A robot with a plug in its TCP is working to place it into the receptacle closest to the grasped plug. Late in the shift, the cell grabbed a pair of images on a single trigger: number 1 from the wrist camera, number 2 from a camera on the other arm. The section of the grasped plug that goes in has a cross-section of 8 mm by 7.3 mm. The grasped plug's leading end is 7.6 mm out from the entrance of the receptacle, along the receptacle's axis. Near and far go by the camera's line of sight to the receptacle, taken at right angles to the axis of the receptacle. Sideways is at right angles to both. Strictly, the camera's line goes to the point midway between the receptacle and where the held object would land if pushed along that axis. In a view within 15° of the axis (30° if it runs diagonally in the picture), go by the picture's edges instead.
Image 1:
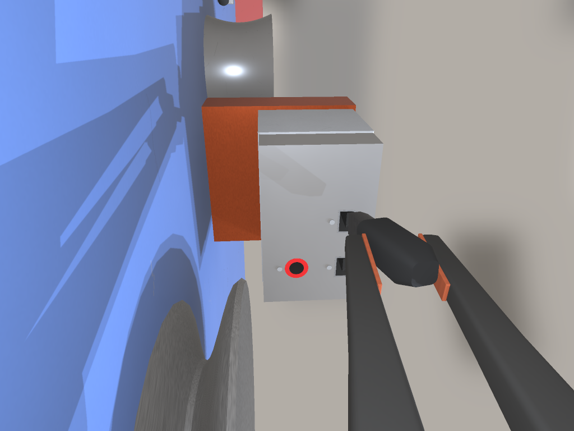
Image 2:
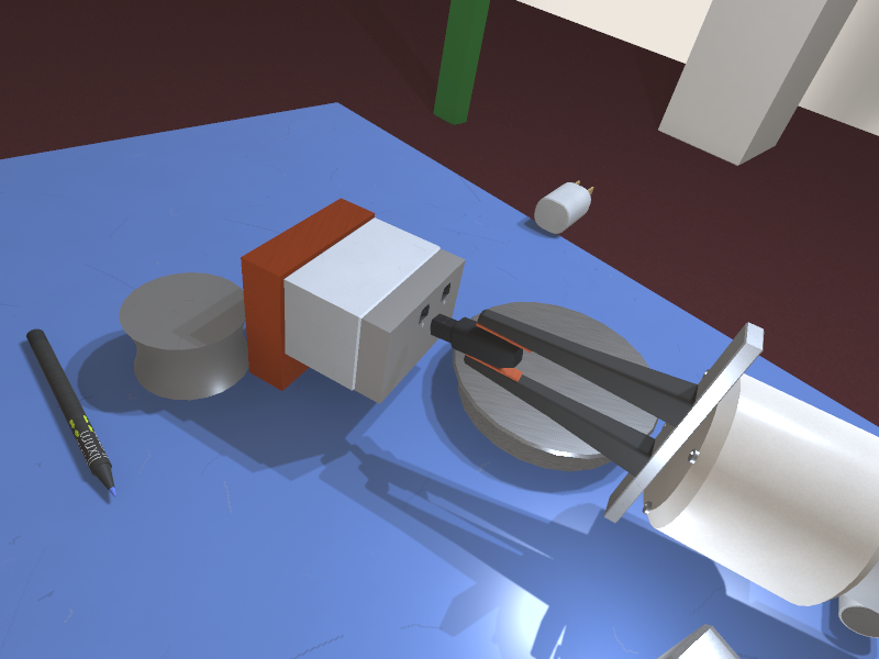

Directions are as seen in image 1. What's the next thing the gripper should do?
Tilt the plug's rear end 14° left and 2° away from the camera, pivoting on its tip. Move the plug 2.5 mm left and 3.0 mm away from the camera. Then push it straight in.

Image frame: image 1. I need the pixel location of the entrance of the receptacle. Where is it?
(349, 221)

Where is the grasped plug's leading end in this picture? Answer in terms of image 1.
(357, 222)

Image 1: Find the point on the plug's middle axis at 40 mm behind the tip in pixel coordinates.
(422, 272)

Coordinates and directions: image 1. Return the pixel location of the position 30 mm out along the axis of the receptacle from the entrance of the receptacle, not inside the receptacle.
(369, 267)

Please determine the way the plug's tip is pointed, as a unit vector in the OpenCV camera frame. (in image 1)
[-0.27, -0.31, 0.91]

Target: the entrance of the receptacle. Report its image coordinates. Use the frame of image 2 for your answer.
(424, 313)

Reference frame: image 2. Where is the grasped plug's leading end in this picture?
(435, 323)

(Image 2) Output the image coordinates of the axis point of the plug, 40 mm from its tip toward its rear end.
(516, 356)

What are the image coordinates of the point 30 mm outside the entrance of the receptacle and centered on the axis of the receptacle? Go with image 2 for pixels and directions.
(484, 342)

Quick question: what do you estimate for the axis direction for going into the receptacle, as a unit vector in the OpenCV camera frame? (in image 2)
[-0.86, -0.42, 0.28]

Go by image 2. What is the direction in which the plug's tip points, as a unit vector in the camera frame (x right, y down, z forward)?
[-0.80, -0.32, 0.50]

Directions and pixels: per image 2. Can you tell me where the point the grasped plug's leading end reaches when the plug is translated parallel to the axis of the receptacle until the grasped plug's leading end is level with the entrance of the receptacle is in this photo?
(420, 315)

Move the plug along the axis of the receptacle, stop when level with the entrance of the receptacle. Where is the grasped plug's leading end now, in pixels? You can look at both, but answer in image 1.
(353, 212)

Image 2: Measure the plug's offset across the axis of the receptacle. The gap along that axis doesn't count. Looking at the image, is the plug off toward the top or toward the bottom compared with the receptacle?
It's off toward the bottom of the image.

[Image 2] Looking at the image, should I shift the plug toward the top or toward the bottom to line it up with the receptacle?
Shift it toward the top of the image.
